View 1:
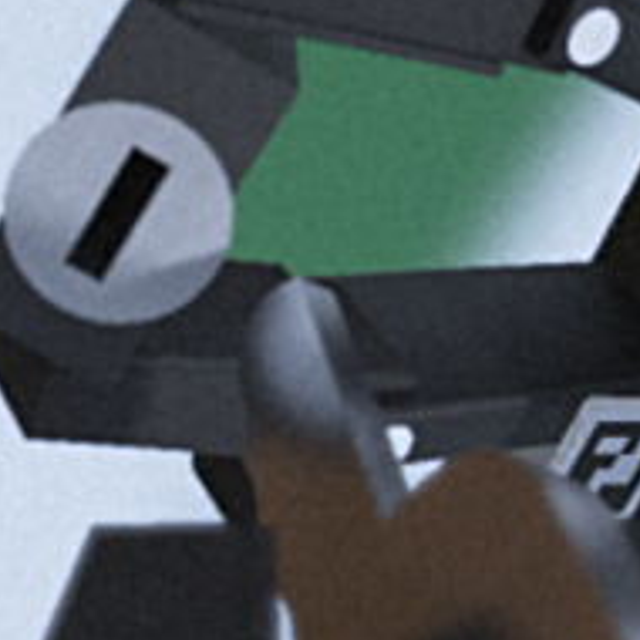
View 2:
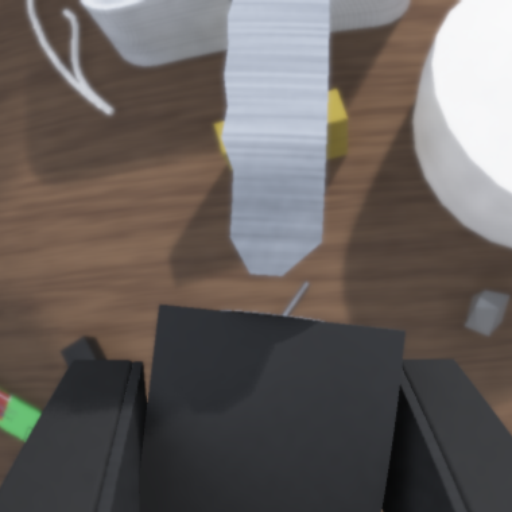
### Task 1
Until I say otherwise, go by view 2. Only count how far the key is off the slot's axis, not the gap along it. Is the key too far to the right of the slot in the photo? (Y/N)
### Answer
N
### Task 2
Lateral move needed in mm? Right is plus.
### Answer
1.3 mm
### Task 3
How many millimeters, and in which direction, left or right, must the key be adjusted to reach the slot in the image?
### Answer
1.3 mm, right
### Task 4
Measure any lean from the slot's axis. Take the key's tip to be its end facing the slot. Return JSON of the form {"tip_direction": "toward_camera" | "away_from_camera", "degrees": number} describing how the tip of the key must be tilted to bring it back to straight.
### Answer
{"tip_direction": "toward_camera", "degrees": 11}
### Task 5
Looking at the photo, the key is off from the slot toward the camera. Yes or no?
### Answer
Yes
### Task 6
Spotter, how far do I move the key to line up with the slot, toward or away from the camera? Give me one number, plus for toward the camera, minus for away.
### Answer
-11.6 mm
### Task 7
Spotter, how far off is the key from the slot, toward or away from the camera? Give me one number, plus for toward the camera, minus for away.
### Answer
+11.6 mm
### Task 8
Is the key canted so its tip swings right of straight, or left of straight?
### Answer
Right
